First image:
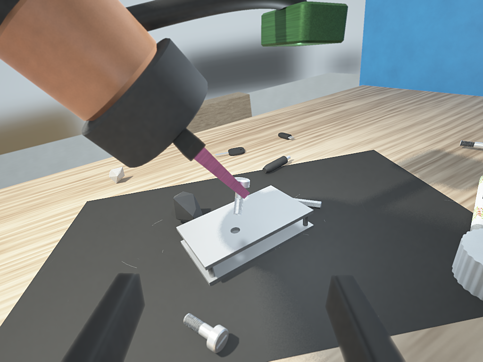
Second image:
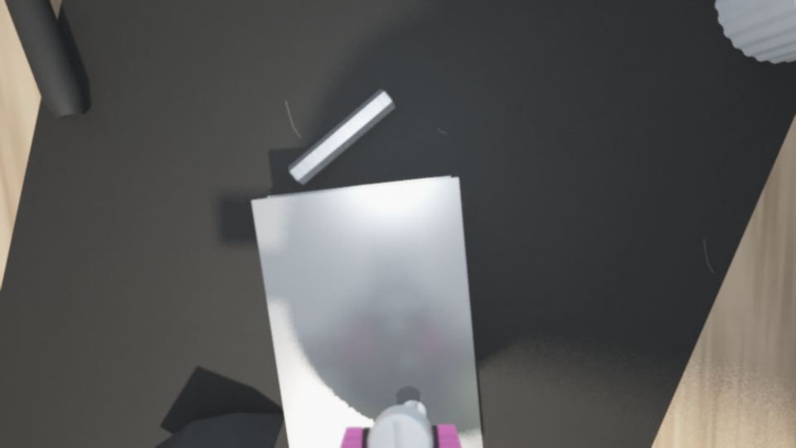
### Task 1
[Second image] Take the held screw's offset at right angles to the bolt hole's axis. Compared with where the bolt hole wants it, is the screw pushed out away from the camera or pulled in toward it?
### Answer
Pulled in
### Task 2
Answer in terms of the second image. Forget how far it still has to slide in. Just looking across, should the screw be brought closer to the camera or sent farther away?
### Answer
farther away
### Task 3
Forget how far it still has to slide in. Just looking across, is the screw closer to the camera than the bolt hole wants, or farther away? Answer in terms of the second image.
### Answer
closer
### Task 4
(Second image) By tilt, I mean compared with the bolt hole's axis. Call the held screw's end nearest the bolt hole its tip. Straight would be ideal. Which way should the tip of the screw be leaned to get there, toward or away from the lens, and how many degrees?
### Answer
Toward the lens, 20°
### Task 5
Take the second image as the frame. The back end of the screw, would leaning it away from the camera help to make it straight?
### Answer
Yes
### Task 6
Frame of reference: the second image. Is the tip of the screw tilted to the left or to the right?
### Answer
The tip is tilted to the right.
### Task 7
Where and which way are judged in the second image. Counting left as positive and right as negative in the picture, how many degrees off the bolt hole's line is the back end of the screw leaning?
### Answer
7°
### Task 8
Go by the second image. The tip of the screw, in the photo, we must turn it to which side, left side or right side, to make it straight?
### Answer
left
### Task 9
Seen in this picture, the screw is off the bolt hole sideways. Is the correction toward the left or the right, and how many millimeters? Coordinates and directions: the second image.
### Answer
Toward the left, 1.1 mm
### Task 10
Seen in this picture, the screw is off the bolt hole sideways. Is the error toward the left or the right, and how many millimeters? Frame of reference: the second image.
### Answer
Toward the right, 1.1 mm
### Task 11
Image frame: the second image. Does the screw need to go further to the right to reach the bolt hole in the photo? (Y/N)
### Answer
N
